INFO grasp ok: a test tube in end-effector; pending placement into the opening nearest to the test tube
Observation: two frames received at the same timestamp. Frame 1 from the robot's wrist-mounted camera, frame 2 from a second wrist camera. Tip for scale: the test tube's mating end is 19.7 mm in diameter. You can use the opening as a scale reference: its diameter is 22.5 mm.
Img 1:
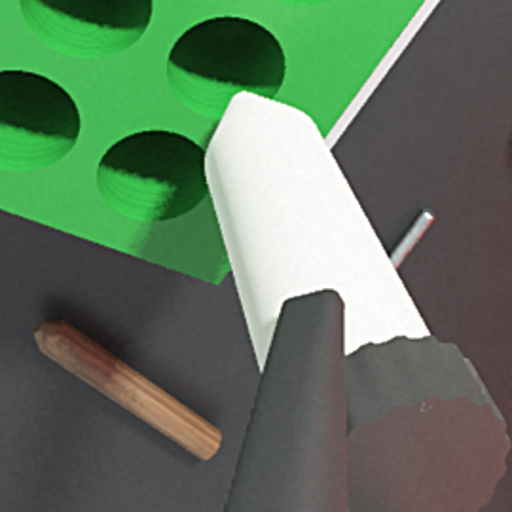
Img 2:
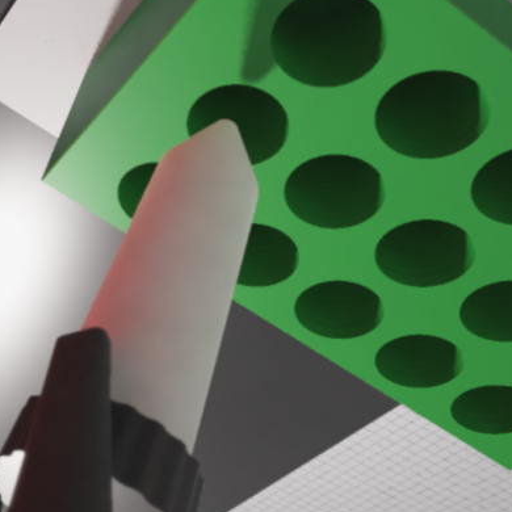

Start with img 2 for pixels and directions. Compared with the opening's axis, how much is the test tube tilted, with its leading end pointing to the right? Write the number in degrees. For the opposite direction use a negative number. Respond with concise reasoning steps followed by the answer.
Leading end at (226, 128)
50 mm back along its center line: (155, 324)
If it were straight, that would be at (214, 331)
The difference has a component of 59.5 px to the left
At about 6.78 px/mm, that's 59.5 / 6.78 = 8.8 mm
Its back end leans asin(8.8 / 50) = 10° that way, so its leading end points to the right
=> 10

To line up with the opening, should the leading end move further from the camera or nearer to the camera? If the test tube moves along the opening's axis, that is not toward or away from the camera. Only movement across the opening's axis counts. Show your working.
Img 2: leading end at (226, 128), opening at (237, 126)
Img 1: leading end at (242, 103), opening at (227, 68)
Let g be the gap along the axis, d the offset away from img 2's camera, and s the offset to the right in img 2
s ≈ -2.3 mm
In img 2 it looks 0.6 mm out along the axis: 0.59 g + 0.81 d + 0.01 s = 0.6
In img 1 it looks 6.6 mm out along the axis: 0.5 g - 0.86 d + 0.08 s = 6.6
Solving: g = 6.6 mm, d = -4.0 mm
=> further

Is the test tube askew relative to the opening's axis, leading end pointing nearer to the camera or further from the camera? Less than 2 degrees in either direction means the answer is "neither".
neither

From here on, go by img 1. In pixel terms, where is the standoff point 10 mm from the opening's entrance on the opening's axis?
(227, 96)

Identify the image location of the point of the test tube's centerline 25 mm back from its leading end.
(274, 182)

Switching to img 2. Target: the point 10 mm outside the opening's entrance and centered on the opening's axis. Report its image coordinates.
(236, 155)

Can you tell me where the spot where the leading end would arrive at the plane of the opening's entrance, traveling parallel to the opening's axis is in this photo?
(227, 111)

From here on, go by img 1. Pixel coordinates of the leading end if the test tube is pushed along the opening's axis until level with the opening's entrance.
(241, 85)
